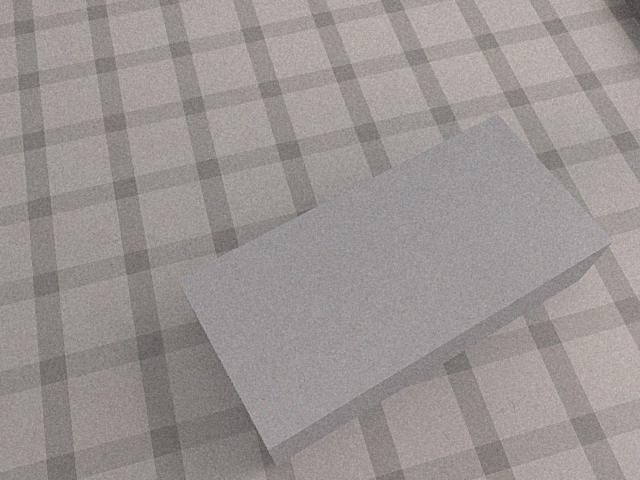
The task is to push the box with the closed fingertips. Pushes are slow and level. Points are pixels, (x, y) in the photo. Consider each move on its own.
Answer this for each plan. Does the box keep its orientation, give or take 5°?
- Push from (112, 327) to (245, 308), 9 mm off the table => Yes.
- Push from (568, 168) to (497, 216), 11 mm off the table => Yes.
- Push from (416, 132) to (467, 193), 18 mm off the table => No.
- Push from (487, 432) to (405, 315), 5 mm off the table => Yes.
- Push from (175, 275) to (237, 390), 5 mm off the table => No.
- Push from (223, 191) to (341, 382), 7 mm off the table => No.
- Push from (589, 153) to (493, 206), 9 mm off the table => Yes.
